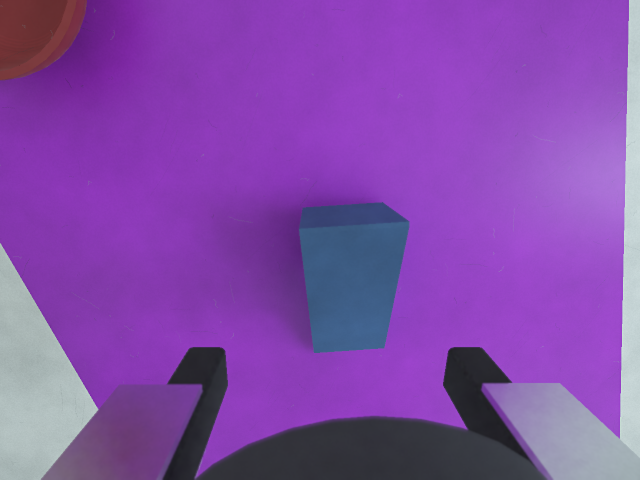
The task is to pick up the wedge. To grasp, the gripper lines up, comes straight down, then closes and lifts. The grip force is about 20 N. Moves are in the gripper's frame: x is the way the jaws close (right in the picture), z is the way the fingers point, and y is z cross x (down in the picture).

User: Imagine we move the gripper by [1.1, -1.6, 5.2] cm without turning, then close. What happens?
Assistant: It's held firmly, and lifts cleanly.

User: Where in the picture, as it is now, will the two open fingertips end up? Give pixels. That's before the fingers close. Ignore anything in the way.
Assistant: [273, 270] and [426, 271]

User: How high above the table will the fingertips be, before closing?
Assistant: 1.5 cm
